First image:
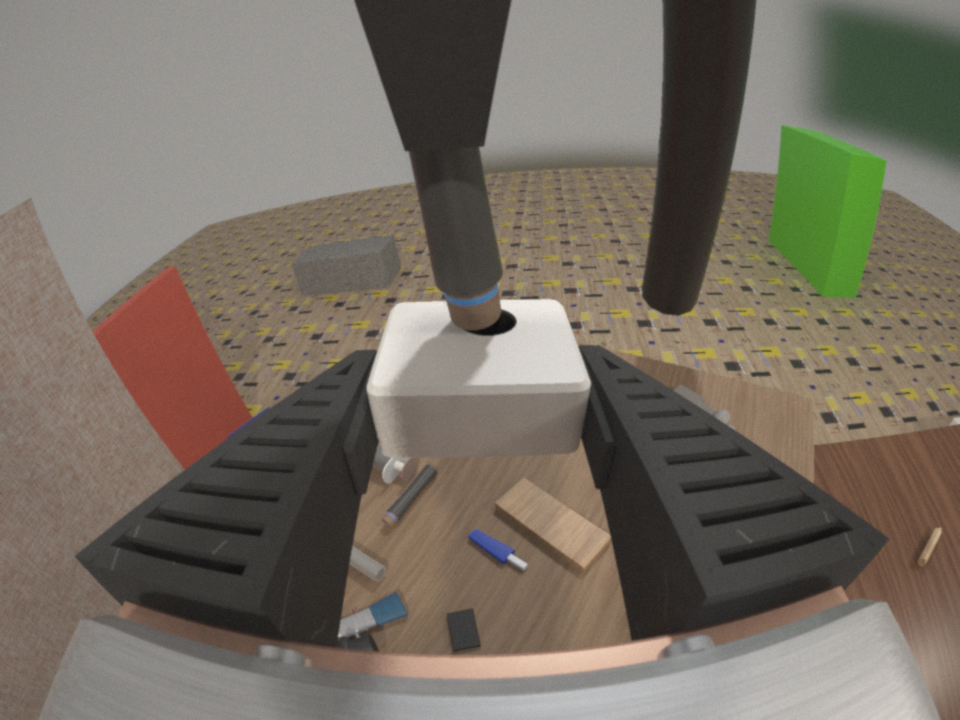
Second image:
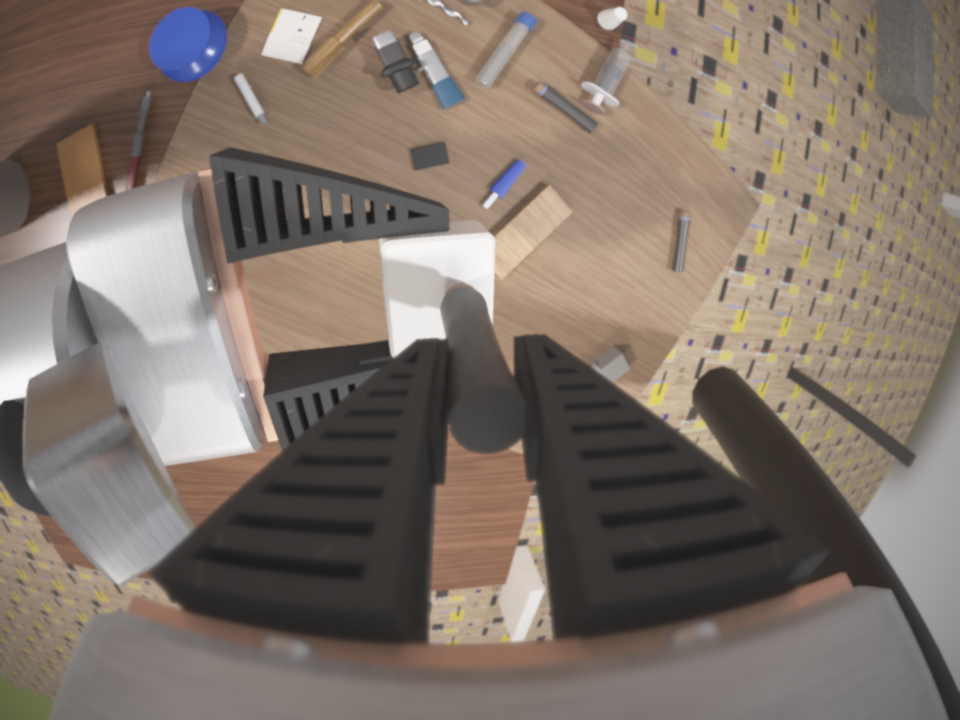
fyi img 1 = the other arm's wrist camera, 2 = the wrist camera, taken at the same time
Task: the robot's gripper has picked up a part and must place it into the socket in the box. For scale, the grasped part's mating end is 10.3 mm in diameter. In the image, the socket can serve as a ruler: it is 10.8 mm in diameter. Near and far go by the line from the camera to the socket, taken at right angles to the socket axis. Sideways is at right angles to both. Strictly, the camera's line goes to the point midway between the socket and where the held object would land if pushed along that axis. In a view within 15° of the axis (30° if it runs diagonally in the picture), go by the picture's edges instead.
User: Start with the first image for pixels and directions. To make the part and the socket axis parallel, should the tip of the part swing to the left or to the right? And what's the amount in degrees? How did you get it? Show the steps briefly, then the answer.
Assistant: Tip at (476, 314)
30 mm back along its center line: (448, 171)
If it were straight, that would be at (472, 163)
The difference has a component of 23.5 px to the left
At about 5.99 px/mm, that's 23.5 / 5.99 = 3.9 mm
Its back end leans asin(3.9 / 30) = 7° that way, so its tip points to the right
So: 7 degrees left
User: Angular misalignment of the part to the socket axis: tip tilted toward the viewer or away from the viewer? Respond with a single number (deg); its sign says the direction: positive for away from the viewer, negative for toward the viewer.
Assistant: 9
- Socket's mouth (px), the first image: (487, 320)
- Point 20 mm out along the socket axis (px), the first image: (487, 225)
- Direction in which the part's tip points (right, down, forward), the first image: [0.14, 0.71, 0.68]
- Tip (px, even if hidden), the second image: (461, 299)
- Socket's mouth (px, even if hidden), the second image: (461, 304)
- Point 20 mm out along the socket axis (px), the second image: (478, 337)
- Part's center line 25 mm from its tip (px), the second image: (468, 331)
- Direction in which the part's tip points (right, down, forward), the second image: [-0.11, -0.42, 0.90]
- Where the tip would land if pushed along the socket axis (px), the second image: (460, 297)
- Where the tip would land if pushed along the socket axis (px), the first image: (476, 321)
